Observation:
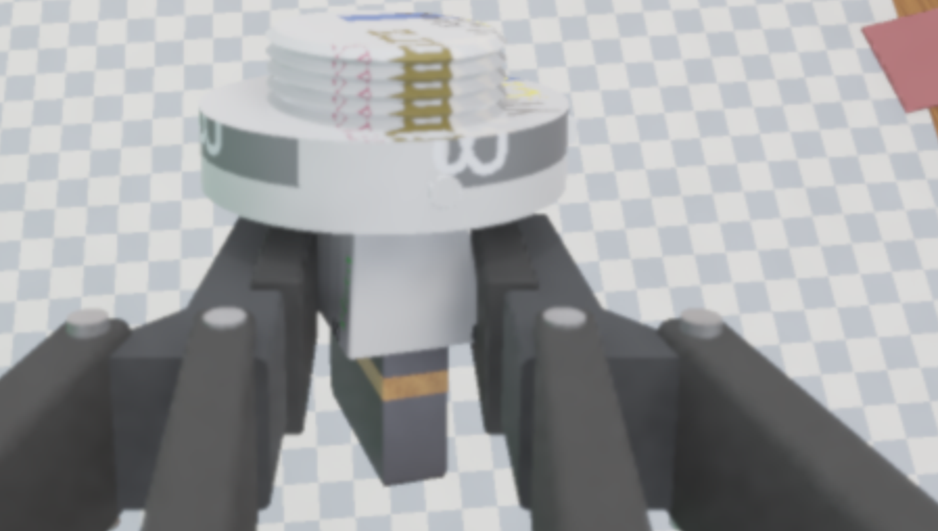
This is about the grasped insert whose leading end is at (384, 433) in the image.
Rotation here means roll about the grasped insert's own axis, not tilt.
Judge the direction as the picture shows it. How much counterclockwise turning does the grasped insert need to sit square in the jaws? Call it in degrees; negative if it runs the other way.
-17
